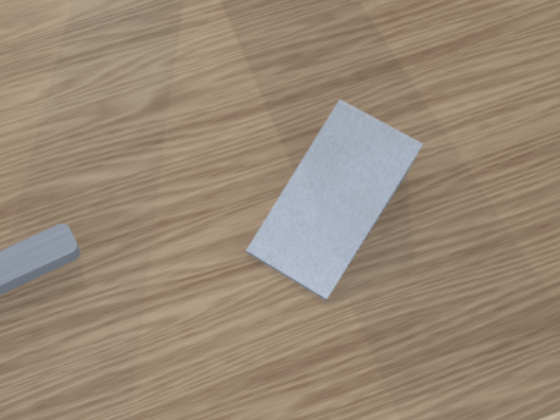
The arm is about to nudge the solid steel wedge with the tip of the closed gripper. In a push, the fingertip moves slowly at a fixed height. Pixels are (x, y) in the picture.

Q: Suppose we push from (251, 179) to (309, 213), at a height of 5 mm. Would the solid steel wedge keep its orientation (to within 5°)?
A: No
